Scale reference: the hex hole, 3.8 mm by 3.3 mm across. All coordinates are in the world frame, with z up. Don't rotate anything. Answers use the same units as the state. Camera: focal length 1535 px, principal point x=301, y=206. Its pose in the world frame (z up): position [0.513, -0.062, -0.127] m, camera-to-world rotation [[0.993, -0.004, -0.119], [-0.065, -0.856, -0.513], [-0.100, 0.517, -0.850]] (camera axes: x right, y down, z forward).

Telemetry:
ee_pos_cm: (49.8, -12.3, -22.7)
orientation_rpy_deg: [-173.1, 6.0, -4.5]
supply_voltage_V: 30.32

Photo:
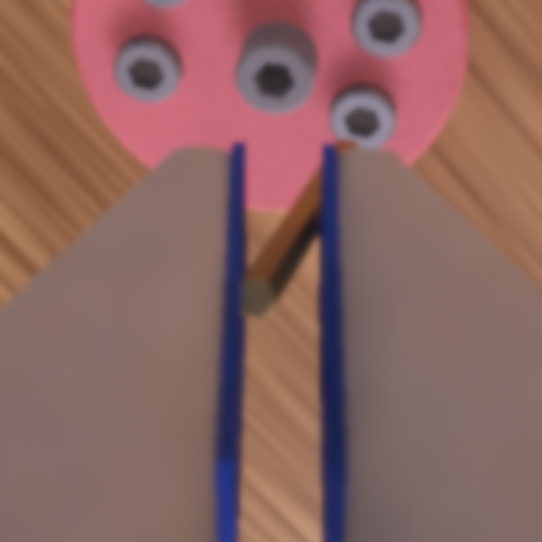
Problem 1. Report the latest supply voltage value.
30.32 V
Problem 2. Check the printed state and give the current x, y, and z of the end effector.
(49.8, -12.3, -22.7)
